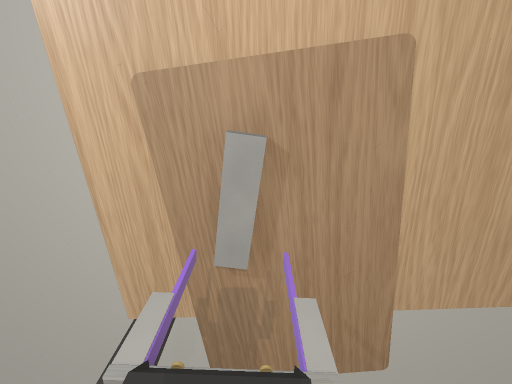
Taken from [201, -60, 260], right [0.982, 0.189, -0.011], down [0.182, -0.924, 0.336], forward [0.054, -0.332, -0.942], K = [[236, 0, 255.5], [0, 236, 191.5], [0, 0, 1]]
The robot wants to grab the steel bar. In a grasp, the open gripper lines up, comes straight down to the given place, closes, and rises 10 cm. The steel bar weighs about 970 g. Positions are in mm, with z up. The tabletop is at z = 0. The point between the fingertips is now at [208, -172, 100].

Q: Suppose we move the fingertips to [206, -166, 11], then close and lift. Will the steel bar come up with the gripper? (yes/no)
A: yes

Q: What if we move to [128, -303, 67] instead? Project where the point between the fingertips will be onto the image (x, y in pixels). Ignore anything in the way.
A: [151, 325]

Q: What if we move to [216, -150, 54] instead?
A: [255, 209]

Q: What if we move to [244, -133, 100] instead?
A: [297, 220]

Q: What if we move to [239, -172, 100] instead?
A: [278, 261]

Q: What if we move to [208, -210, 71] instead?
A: [235, 271]

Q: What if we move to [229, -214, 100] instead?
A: [256, 301]

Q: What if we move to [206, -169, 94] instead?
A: [239, 248]

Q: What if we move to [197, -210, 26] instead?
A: [229, 244]
